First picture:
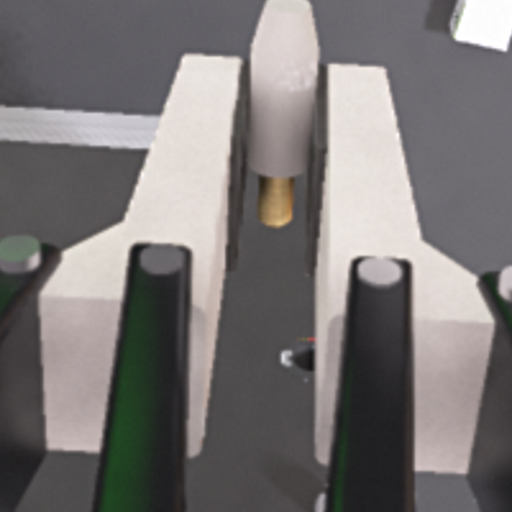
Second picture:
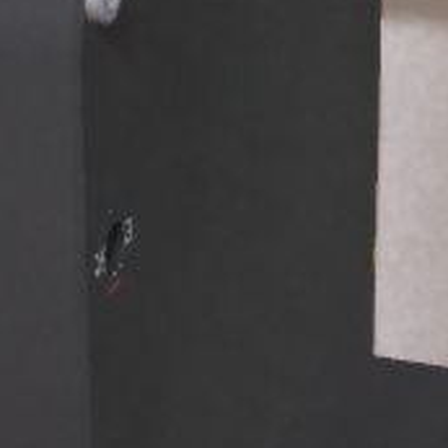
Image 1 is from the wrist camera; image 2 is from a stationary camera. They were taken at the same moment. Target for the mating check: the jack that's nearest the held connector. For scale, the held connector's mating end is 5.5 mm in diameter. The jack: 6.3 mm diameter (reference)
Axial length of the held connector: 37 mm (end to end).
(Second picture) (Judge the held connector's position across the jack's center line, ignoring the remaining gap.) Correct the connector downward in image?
Yes

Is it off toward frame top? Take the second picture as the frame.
Yes

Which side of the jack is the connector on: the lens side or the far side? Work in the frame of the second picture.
the far side

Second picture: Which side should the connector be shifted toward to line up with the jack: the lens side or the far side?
the lens side
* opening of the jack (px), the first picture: (311, 358)
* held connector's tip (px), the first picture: (274, 219)
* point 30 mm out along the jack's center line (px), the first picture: (324, 212)
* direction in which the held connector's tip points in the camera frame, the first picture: [-0.07, 0.89, 0.44]
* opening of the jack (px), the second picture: (114, 248)
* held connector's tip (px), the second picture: (372, 253)
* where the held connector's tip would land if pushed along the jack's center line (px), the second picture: (139, 219)
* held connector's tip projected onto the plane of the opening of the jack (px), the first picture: (264, 356)
